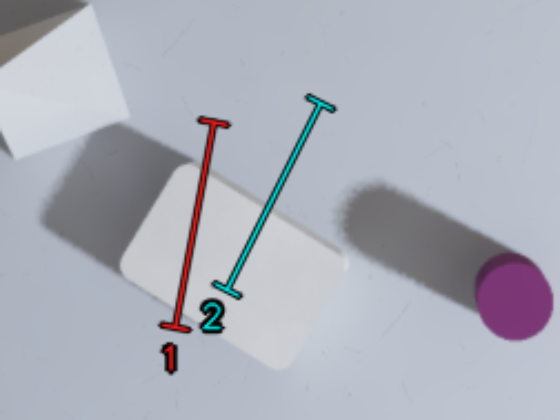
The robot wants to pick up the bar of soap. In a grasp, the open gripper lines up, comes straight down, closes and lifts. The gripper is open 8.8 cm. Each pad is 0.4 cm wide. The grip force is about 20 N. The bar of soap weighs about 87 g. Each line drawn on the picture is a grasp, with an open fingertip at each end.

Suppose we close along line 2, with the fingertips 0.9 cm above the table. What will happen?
A finger hits the bar of soap on the way in.
